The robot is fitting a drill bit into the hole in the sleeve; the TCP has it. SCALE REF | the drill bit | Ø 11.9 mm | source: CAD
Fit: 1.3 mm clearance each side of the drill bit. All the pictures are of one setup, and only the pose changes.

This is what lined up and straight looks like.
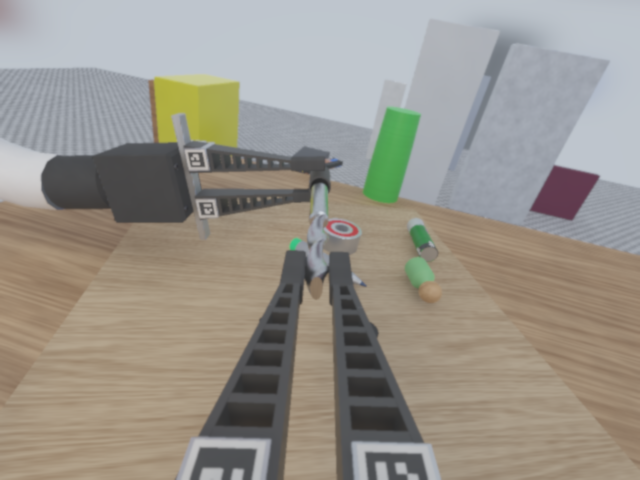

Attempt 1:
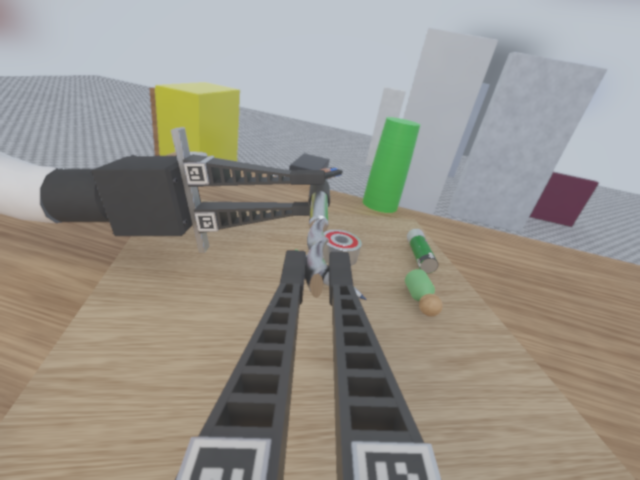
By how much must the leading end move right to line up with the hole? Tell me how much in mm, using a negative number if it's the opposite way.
-0.1
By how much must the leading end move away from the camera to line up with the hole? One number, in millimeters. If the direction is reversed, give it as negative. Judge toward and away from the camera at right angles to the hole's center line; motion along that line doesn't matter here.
2.9
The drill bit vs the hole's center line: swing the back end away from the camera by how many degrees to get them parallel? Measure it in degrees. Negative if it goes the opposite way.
3
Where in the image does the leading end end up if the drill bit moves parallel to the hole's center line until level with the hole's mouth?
[319, 197]

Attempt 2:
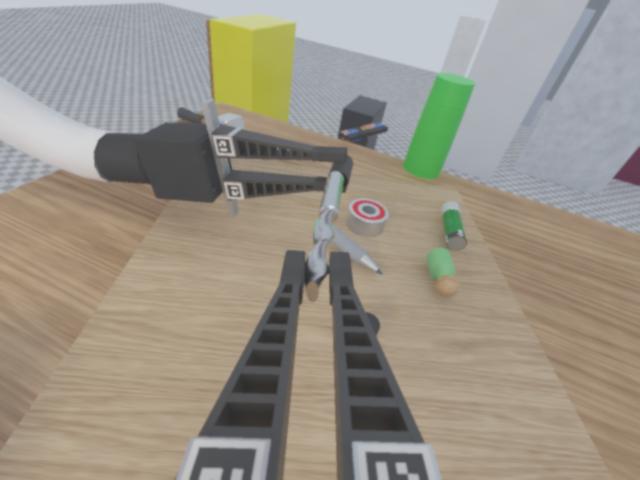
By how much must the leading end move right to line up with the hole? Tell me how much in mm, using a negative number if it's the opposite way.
2.2
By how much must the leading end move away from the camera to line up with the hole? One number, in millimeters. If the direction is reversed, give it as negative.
7.1
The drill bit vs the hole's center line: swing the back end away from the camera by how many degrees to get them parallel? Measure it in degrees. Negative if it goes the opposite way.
4
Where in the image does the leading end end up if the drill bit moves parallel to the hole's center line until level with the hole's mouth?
[337, 171]

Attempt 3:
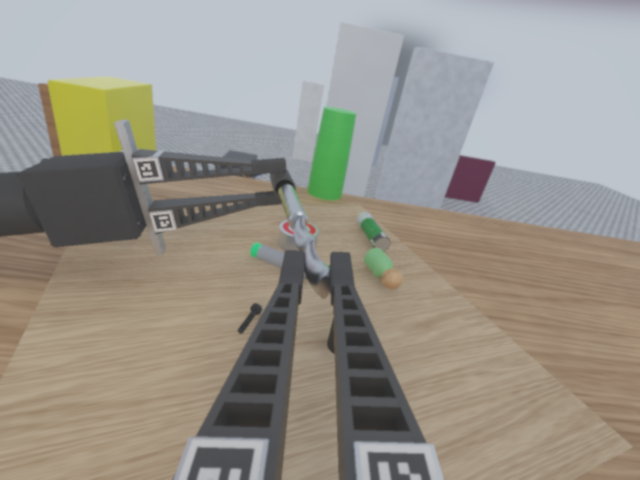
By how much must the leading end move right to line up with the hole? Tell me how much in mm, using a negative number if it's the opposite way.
-0.3
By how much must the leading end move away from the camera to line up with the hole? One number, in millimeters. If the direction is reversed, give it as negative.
0.6
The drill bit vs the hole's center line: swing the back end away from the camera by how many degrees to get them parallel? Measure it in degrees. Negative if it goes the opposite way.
0
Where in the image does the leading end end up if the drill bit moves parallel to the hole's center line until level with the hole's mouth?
[284, 187]

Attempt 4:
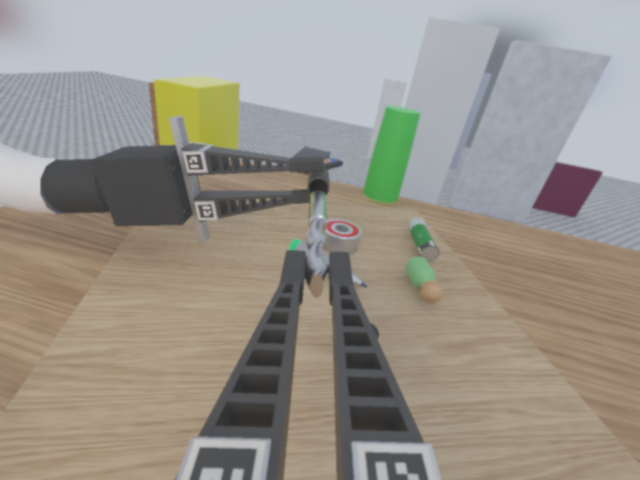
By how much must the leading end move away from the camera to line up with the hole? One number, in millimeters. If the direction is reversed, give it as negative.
-5.2
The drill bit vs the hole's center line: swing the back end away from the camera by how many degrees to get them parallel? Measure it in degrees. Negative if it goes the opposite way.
3
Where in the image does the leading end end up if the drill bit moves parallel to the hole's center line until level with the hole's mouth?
[318, 194]

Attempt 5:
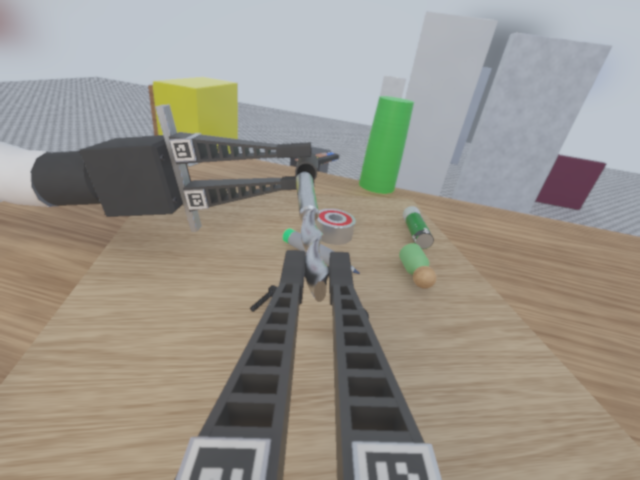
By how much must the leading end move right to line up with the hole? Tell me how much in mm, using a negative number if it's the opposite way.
0.6
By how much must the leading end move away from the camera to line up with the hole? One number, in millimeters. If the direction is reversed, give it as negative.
-1.7
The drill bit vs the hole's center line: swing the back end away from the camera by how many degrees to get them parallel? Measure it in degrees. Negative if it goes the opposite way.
-4
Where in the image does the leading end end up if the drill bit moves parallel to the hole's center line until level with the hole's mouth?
[305, 175]

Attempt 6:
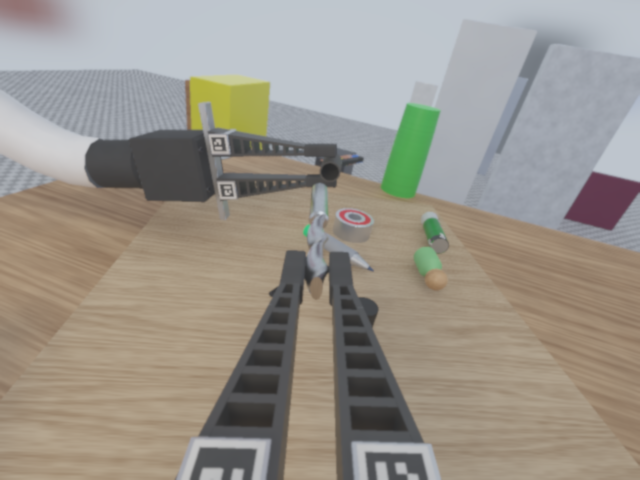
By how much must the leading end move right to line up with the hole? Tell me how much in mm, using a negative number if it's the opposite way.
3.9
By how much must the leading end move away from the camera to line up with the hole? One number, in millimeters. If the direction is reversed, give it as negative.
-6.6
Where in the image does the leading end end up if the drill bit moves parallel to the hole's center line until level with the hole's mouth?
[323, 178]
